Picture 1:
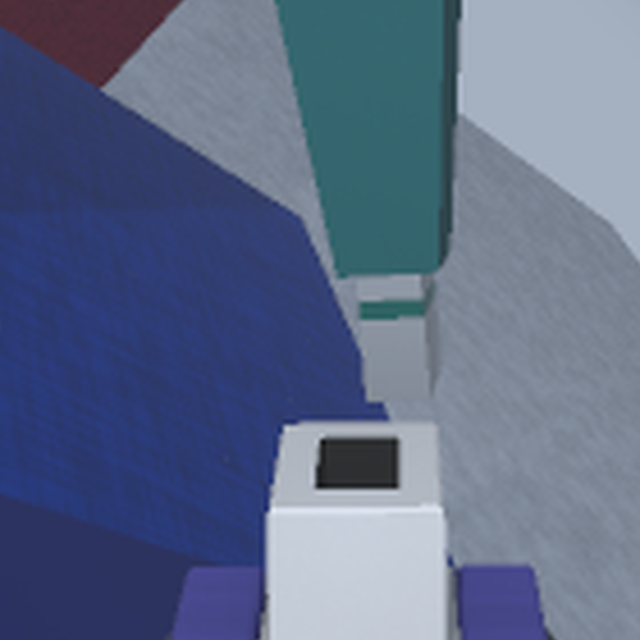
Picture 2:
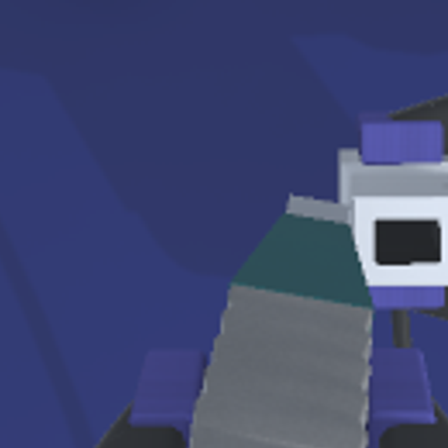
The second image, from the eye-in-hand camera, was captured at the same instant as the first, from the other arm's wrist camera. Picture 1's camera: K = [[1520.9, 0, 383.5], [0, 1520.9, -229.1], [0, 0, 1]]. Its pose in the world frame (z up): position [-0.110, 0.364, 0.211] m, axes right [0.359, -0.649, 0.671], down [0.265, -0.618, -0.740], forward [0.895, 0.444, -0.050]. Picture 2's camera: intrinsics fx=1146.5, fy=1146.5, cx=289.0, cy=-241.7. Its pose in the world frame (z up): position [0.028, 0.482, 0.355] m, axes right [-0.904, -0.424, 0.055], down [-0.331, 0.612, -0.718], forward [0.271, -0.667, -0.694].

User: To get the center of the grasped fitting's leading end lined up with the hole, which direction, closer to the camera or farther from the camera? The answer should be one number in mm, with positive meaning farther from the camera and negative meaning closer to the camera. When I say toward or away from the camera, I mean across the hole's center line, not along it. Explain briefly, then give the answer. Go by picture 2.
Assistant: Picture 2: tip at [317, 217], hole at [407, 241]
Picture 1: tip at [405, 386], hole at [358, 462]
Let g be the gap along the axis, d the offset away from picture 2's camera, and s the offset to the right in picture 2
s ≈ -15.2 mm
In picture 2 it looks -7.2 mm out along the axis: 0.34 g + 0.93 d + 0.09 s = -7.2
In picture 1 it looks 7.2 mm out along the axis: 0.92 g - 0.04 d - 0.38 s = 7.2
Solving: g = 1.3 mm, d = -6.7 mm
=> 6.7
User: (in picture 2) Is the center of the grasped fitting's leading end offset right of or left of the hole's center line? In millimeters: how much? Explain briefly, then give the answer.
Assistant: Tip at [317, 217], hole at [407, 241]
Gap along the axis ≈ 1.3 mm
Pushed straight in, it lands at [317, 215]
Its miss has a component of 85.5 px left
Scale that way ≈ 5.62 px/mm
Offset = 85.5 / 5.62 = 15.2 mm
=> left, 15.2 mm
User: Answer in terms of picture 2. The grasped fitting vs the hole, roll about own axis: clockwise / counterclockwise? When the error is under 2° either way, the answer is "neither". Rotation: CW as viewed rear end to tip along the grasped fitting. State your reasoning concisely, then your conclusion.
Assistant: Across its tip, its midline runs from [289, 213] to [345, 222]
Matched to the hole, that would run from [289, 217] to [345, 218]
So it's rolled about 8° clockwise
=> clockwise
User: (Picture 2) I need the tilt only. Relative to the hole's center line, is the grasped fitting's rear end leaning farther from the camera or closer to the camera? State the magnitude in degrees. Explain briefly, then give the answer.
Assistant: If it were straight, the grasped fitting would be seen about 19° from end-on
It's seen about 23° from end-on
Its rear end leans 23 - 19 = 4° farther from the camera, so its tip points closer to the camera
=> farther, 4°
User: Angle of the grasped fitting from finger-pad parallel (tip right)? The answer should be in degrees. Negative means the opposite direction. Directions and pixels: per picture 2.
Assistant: 5
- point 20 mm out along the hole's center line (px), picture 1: [356, 249]
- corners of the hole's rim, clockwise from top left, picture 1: [319, 437], [399, 437], [400, 489], [313, 489]
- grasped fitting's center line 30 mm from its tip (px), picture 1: [381, 97]
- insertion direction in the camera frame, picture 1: [0.01, 1.00, -0.03]
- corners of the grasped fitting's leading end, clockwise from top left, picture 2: [291, 195], [348, 205], [343, 240], [287, 230]
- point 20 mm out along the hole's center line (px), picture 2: [418, 287]
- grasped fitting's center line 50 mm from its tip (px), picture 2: [290, 375]
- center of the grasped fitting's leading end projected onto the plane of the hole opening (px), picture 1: [405, 398]
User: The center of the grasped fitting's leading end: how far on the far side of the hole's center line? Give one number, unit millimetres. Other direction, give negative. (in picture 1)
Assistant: 15.9
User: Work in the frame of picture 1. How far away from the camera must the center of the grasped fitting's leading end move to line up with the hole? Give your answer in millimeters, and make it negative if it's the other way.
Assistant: -15.9
